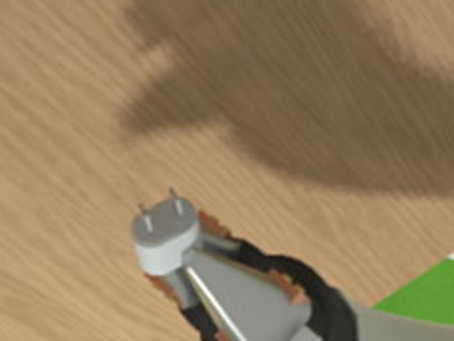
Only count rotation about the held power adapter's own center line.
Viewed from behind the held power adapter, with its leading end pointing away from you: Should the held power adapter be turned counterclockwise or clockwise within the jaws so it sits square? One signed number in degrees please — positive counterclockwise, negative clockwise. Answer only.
-16
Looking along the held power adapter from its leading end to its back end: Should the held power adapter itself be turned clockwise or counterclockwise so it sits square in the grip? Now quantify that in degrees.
counterclockwise, 16°
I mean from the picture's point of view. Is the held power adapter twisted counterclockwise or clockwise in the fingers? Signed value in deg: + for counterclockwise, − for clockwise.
-16
